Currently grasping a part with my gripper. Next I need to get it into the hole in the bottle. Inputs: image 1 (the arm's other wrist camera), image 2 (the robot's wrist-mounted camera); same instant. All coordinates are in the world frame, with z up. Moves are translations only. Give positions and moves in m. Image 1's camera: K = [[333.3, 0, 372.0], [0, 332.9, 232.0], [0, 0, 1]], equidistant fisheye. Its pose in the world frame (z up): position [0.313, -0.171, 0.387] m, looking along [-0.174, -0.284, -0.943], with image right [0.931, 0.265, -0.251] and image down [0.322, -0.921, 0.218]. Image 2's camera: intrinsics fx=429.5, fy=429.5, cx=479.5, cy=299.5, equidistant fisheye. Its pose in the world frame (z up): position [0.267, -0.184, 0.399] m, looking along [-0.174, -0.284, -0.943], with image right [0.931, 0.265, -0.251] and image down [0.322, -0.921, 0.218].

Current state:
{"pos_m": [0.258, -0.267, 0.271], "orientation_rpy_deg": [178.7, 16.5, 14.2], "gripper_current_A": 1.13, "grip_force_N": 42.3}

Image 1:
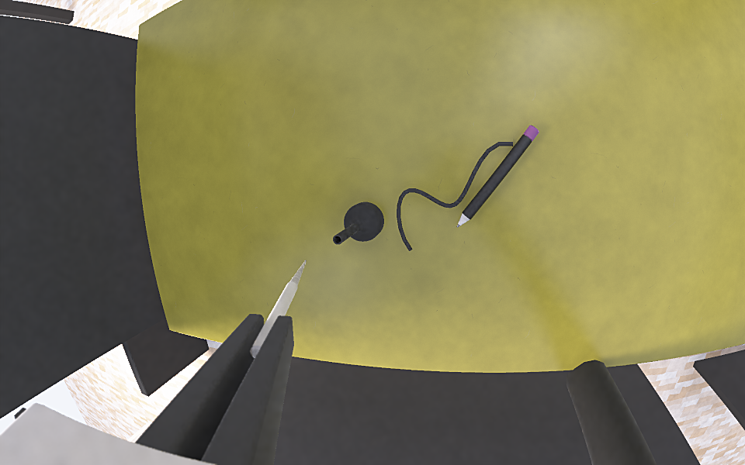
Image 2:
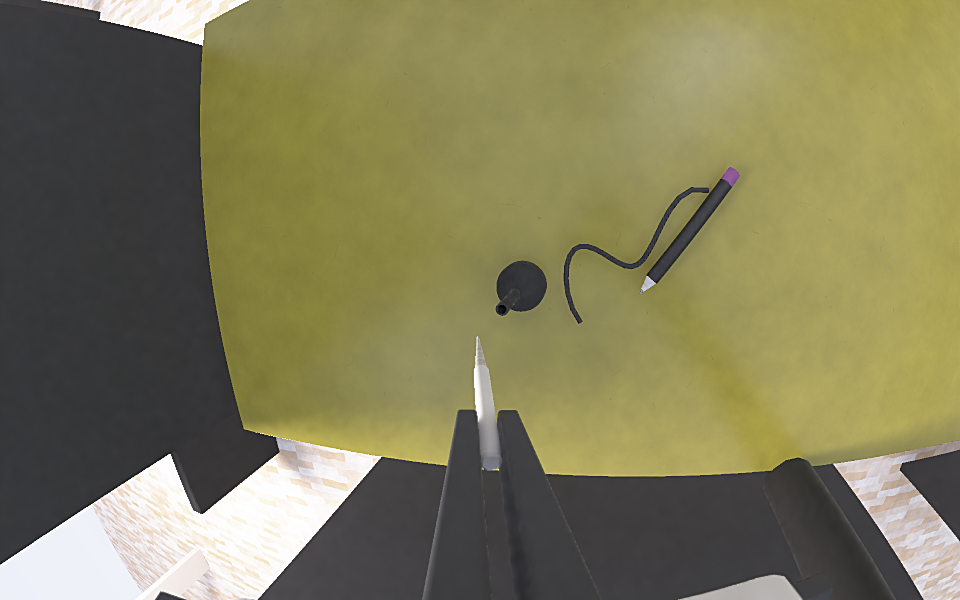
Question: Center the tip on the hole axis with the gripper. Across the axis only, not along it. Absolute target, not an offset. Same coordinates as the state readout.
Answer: [0.258, -0.268, 0.271]

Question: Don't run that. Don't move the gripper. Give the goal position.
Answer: [0.258, -0.267, 0.271]
